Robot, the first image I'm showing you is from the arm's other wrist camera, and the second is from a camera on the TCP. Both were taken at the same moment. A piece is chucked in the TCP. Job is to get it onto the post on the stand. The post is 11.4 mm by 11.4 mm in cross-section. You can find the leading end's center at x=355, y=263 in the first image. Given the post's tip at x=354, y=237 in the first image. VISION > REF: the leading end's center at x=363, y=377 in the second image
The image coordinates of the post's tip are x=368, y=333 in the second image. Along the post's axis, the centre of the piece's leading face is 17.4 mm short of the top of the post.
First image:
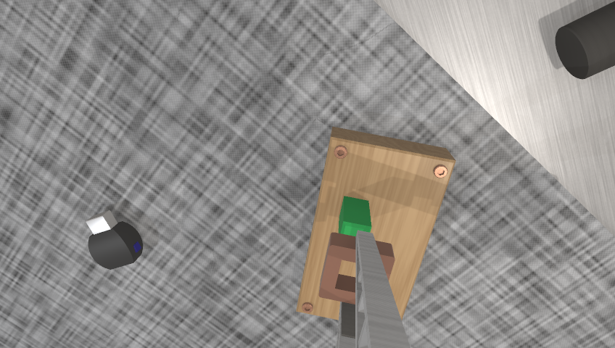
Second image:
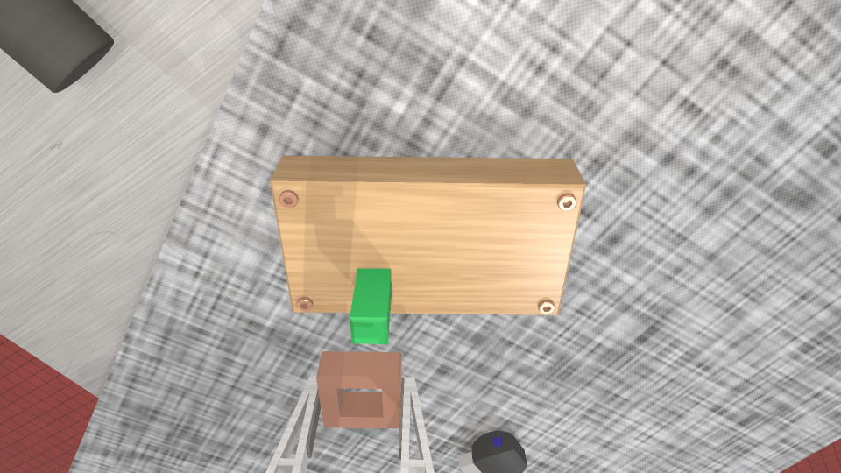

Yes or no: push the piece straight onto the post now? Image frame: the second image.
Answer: Yes. It's lined up and straight, so slide it straight on.
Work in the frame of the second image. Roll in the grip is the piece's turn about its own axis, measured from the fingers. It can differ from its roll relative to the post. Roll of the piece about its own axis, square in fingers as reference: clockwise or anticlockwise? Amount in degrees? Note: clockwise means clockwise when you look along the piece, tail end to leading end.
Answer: 0°
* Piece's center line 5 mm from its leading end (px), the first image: x=355, y=271
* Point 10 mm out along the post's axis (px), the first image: x=354, y=251
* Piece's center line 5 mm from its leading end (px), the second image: x=361, y=392
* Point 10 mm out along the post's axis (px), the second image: x=365, y=358
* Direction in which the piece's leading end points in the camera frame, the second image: [0.00, -0.57, 0.82]
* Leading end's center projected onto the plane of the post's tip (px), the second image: x=368, y=333
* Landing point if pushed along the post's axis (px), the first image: x=354, y=237
